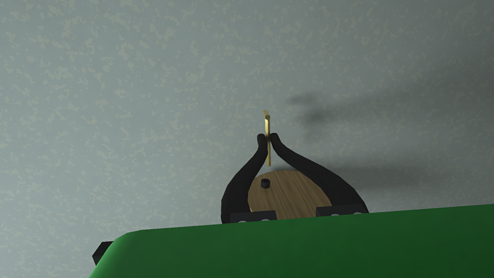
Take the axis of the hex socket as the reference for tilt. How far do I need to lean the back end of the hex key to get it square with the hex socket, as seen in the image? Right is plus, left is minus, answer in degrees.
6°
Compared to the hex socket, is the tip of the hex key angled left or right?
Right.
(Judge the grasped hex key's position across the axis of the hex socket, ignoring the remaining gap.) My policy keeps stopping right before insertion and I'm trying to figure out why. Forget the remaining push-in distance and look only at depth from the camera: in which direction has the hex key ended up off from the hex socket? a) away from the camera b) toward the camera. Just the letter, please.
b
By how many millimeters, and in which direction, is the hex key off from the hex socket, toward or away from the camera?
4.3 mm toward the camera
